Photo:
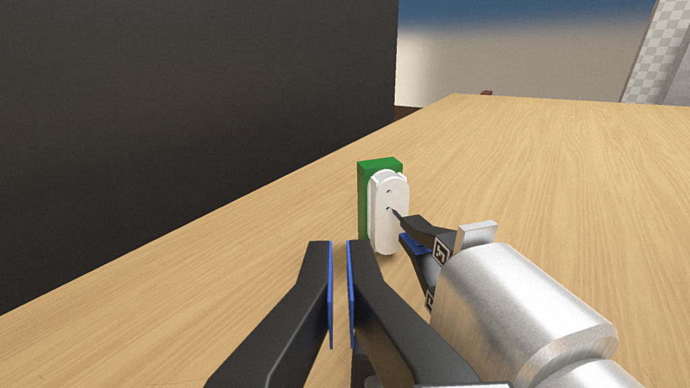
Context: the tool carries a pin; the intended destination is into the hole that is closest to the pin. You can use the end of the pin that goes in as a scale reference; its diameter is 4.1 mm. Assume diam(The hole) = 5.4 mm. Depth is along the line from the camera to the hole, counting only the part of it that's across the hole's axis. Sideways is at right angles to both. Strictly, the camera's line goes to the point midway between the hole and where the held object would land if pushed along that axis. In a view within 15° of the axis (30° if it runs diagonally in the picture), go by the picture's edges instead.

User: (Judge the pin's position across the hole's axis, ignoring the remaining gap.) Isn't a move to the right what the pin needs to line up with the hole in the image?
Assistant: No
